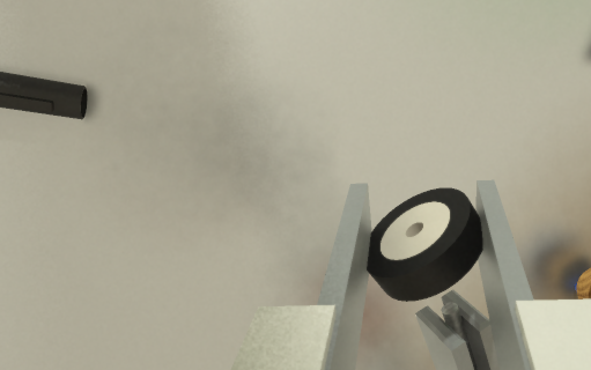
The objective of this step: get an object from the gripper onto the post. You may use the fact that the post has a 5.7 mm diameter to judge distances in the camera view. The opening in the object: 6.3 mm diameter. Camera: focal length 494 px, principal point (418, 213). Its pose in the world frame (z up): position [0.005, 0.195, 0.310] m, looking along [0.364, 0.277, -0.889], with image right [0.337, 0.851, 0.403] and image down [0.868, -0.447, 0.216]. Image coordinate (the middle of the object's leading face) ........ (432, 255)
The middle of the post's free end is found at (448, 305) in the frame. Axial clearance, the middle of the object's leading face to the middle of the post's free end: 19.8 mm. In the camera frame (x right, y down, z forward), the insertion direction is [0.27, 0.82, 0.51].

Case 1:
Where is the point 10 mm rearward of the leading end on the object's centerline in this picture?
(416, 233)
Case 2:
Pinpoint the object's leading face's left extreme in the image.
(382, 283)
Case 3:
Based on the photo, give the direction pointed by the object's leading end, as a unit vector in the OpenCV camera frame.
[0.49, 0.71, 0.50]
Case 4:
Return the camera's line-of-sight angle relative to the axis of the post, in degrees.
49 deg
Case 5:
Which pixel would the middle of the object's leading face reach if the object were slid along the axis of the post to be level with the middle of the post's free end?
(447, 301)
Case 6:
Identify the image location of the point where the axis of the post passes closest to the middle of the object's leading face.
(433, 259)
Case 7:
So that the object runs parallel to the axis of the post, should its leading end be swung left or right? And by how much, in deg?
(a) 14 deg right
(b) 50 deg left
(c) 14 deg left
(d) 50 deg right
c
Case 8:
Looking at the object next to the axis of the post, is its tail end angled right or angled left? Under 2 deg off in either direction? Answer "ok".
left
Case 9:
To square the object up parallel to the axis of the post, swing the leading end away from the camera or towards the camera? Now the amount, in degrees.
towards, 1 deg
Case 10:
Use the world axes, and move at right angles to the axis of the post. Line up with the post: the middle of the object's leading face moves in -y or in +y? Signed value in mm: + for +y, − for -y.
-0.8
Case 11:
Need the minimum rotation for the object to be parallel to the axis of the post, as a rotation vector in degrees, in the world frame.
[-2, 4, -14]
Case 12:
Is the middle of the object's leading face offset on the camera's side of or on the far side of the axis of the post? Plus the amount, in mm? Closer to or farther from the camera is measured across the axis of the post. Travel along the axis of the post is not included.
far side, 2.2 mm
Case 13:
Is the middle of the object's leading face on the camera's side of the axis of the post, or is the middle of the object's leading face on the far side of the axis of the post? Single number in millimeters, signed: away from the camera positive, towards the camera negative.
2.2
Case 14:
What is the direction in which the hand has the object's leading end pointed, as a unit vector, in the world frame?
[0.97, 0.24, -0.09]
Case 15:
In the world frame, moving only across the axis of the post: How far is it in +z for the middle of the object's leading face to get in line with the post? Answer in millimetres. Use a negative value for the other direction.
2.0
